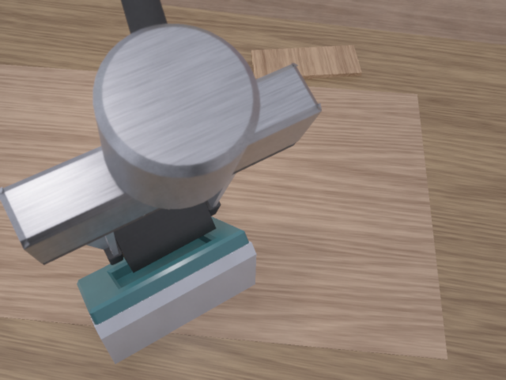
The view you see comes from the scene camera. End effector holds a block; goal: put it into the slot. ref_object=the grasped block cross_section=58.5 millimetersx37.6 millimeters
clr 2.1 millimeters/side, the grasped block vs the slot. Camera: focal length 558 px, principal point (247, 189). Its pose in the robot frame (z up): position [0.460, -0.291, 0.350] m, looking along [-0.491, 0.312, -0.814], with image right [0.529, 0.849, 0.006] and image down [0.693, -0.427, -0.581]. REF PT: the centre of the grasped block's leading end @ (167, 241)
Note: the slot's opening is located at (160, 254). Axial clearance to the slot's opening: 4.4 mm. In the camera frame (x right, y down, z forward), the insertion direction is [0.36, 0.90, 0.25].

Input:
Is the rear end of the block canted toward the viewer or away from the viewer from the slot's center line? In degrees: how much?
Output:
Toward, 7°
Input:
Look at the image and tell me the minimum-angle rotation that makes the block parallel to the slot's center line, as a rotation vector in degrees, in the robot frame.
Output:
[-1, -7, -1]
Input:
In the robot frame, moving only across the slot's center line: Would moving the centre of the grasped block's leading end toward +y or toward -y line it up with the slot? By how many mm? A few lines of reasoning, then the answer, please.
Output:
Move to the right ≈ -8.1 mm, along [0.10, 0.99, 0.10]
Move away from the viewer ≈ -5.8 mm, along [-0.72, 0.14, -0.68]
y: -8.1 × 0.99 + -5.8 × 0.14 = -8.8 mm
=> -y, 8.8 mm
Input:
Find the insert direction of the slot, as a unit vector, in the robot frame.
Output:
[0.69, 0.00, -0.73]
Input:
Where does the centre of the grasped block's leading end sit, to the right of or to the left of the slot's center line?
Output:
Right
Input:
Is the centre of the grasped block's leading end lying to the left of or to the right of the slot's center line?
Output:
Right
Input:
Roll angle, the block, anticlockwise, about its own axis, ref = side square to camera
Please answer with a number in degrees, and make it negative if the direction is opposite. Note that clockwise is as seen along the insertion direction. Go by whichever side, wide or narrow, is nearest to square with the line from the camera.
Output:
7
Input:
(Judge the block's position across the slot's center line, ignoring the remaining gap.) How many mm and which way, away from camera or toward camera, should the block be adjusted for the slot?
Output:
5.8 mm toward the camera.
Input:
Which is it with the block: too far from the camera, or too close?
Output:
Too far from the camera, 5.8 mm.
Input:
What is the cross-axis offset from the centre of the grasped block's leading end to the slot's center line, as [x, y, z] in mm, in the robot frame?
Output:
[3.3, -8.8, 3.1]
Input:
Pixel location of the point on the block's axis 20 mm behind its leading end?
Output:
(155, 215)
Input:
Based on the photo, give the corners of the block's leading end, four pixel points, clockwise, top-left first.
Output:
(121, 253), (197, 213), (216, 228), (133, 273)
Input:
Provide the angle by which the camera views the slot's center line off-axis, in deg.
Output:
73°
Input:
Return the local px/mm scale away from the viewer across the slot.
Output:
0.5
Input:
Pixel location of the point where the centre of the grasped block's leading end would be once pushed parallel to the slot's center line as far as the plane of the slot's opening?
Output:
(170, 247)
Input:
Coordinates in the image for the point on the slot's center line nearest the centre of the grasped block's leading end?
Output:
(157, 249)
